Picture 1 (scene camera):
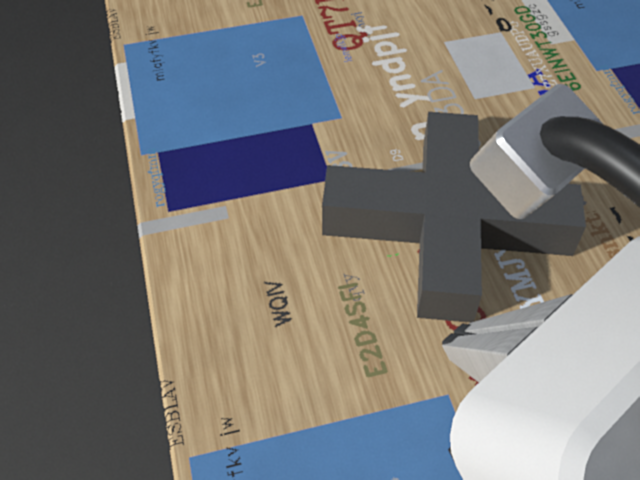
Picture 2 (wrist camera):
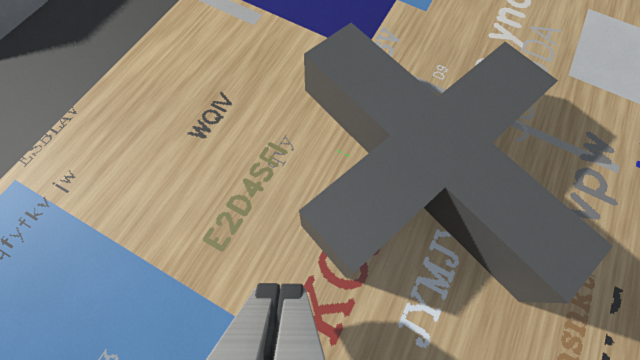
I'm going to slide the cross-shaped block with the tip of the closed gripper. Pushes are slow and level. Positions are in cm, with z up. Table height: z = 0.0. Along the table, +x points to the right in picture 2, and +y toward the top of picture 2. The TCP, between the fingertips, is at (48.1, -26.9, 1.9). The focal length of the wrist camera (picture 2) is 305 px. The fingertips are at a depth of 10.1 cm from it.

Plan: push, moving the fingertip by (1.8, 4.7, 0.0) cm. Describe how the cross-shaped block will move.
It slides, and turns clockwise by about 15° (seen from above).

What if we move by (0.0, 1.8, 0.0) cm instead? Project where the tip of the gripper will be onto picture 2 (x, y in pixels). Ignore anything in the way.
(283, 241)

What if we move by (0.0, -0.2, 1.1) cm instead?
(277, 300)

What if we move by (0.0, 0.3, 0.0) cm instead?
(281, 286)
